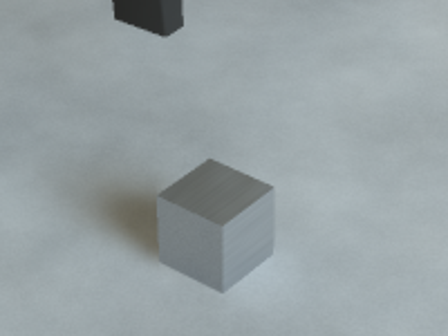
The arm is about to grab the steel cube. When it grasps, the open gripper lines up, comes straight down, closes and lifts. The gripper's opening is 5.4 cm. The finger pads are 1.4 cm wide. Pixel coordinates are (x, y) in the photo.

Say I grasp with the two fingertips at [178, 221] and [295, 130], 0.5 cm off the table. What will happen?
A finger hits the steel cube on the way in.
